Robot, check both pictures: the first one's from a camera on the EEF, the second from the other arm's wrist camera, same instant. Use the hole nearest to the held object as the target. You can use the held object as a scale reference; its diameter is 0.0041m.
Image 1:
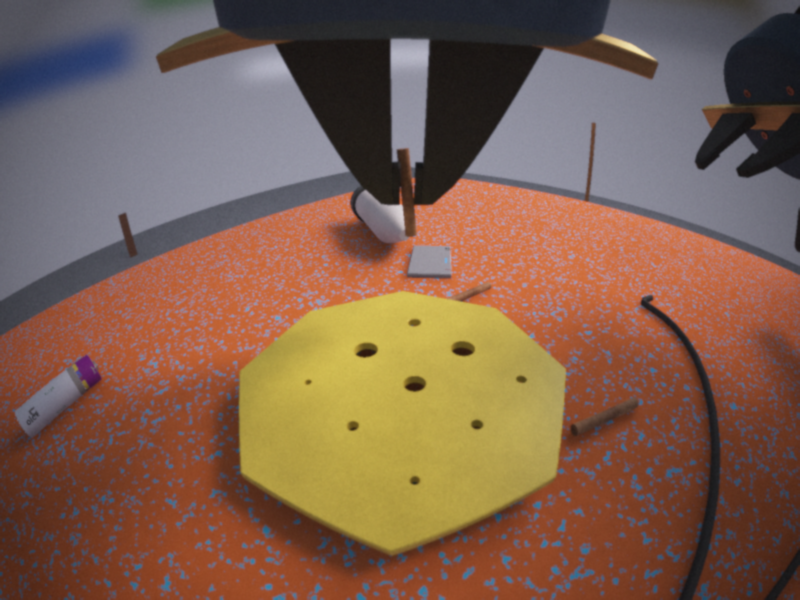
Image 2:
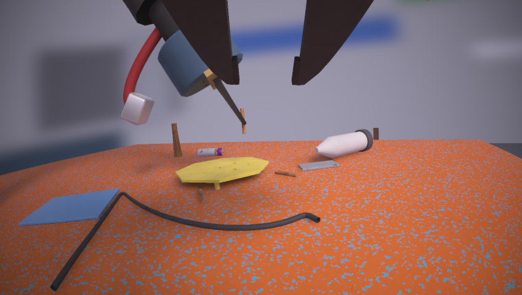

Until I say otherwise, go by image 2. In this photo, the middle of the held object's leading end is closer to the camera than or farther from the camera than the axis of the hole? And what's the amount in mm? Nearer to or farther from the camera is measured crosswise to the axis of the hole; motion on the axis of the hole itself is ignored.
Farther, 0.5 mm
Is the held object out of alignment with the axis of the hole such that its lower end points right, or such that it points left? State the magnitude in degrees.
0°
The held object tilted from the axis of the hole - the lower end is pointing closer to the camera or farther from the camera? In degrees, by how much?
Closer, 4°
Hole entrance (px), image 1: (414, 322)
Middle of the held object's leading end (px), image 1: (411, 235)
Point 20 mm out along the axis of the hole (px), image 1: (413, 276)
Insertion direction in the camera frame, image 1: [0.04, 0.87, 0.50]
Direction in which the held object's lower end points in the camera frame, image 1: [0.10, 0.86, 0.50]
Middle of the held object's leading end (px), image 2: (244, 134)
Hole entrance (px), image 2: (247, 164)
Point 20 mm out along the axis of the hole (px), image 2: (245, 147)
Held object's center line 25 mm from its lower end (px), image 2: (242, 112)
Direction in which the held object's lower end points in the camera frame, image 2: [0.11, 0.99, 0.08]
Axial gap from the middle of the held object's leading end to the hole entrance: 35.4 mm
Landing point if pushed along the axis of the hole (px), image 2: (247, 164)
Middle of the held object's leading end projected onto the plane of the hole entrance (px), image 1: (413, 321)
